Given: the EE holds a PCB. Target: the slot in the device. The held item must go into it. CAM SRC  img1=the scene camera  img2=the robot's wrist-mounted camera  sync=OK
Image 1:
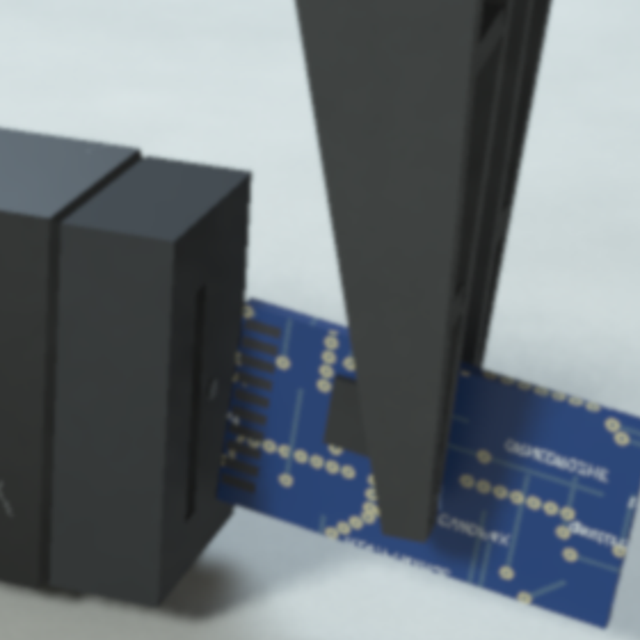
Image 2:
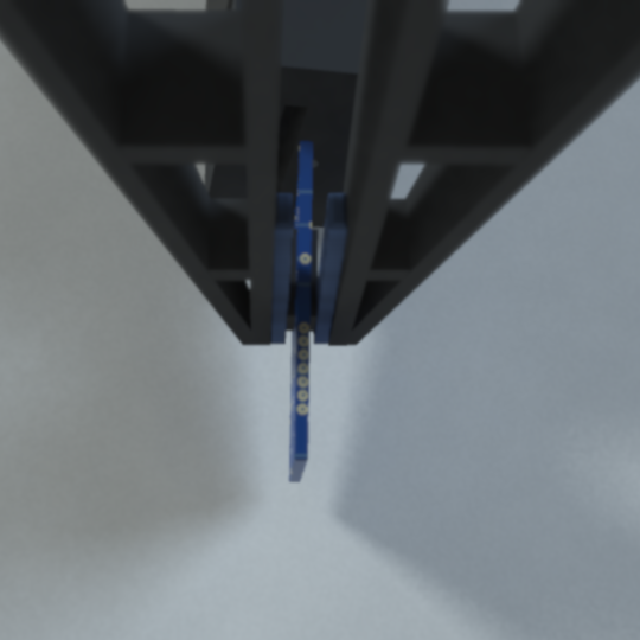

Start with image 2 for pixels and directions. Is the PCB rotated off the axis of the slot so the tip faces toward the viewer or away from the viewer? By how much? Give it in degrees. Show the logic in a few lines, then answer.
Tip at x=302, y=178
30 mm back along its center line: x=298, y=397
If it were straight, that would be at x=306, y=388
The difference has a component of 10.5 px away from the viewer
At about 2.64 px/mm, that's 10.5 / 2.64 = 4.0 mm
Its back end leans asin(4.0 / 30) = 8° that way, so its tip points toward the viewer
Answer: Toward, 8°

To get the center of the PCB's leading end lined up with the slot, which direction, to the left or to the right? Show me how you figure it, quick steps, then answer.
Tip at x=302, y=178, slot at x=280, y=158
Gap along the axis ≈ 2.7 mm
Pushed straight in, it lands at x=302, y=161
Its miss has a component of 22.3 px to the right
Scale that way ≈ 7.39 px/mm
Offset = 22.3 / 7.39 = 3.0 mm
Answer: Left

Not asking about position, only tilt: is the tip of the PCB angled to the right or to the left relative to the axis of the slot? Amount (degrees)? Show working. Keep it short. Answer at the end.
Tip at x=302, y=178
30 mm back along its center line: x=298, y=397
If it were straight, that would be at x=306, y=388
The difference has a component of 7.4 px to the left
At about 8.0 px/mm, that's 7.4 / 8.0 = 0.9 mm
Its back end leans asin(0.9 / 30) = 2° that way, so its tip points to the right
Answer: Right, 2°

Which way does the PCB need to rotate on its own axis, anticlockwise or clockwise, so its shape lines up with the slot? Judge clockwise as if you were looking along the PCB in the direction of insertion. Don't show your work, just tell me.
Clockwise

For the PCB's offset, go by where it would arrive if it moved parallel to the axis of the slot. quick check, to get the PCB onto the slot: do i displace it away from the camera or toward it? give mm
toward the camera, 0.8 mm

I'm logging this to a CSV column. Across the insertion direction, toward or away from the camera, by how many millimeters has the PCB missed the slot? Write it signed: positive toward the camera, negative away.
-0.8
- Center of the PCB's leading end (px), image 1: x=231, y=399
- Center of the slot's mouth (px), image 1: x=195, y=403
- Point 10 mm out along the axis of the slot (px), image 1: x=294, y=422
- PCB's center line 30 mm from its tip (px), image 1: x=531, y=495
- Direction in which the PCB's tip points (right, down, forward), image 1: [-0.91, -0.26, 0.33]
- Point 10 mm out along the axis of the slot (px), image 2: x=280, y=224
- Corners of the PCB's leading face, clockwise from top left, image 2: x=299, y=140, x=312, y=140, x=305, y=210, x=294, y=210
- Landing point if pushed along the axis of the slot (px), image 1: x=205, y=394

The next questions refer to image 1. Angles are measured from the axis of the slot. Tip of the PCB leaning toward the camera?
Yes

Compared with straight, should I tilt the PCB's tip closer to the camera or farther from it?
Farther from the camera.
